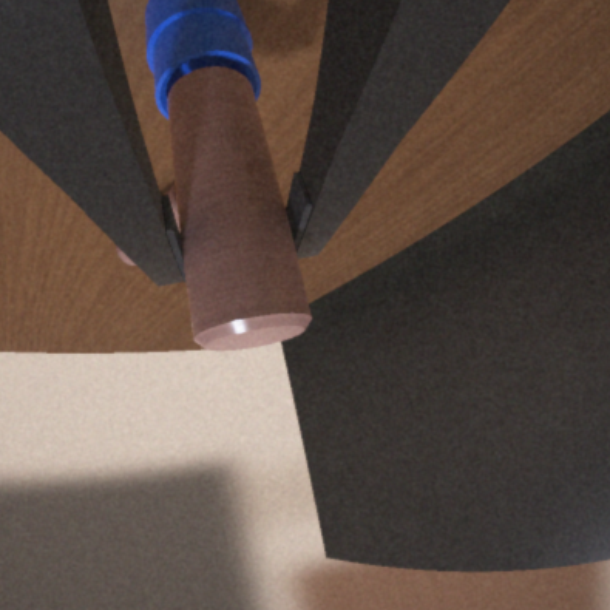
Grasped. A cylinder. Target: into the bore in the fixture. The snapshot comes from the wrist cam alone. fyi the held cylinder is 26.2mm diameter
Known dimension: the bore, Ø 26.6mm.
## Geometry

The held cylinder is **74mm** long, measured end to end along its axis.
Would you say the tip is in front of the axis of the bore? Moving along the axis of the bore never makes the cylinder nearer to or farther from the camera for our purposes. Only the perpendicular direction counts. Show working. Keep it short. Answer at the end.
Tip at (209, 95), bore at (208, 93)
Gap along the axis ≈ 2.2 mm
Pushed straight in, it lands at (208, 90)
Its miss has a component of 2.5 px toward the viewer
Scale that way ≈ 2.33 px/mm
Offset = 2.5 / 2.33 = 1.1 mm
=> yes
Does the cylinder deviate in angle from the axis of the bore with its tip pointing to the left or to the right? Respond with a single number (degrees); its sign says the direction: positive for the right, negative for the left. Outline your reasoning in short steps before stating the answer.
Tip at (209, 95)
50 mm back along its center line: (236, 241)
If it were straight, that would be at (240, 239)
The difference has a component of 4.2 px to the left
At about 4.23 px/mm, that's 4.2 / 4.23 = 1.0 mm
Its tail end leans asin(1.0 / 50) = 1° that way, so its tip points to the right
=> 1
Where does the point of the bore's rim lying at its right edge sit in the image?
(250, 85)
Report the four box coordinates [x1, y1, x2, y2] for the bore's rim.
[166, 59, 250, 122]
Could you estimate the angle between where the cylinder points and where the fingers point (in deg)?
90°
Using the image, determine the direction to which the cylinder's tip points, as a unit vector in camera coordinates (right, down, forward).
[-0.16, -0.90, 0.41]
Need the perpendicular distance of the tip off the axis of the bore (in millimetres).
1.1 mm
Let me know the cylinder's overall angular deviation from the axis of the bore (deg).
2°
